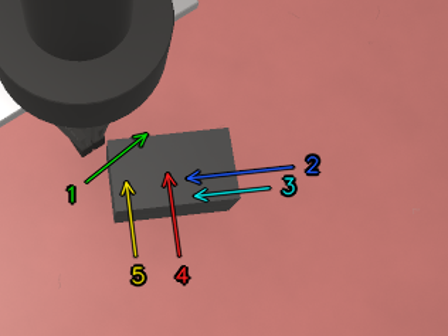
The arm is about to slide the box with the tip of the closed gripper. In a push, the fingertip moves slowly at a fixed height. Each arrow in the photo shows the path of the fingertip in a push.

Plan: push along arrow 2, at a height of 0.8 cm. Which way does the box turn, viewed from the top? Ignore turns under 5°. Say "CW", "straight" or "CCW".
straight

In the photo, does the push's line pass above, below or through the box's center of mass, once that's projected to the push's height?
Through it

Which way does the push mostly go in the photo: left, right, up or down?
left

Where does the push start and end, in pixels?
From (292, 167) to (187, 178)
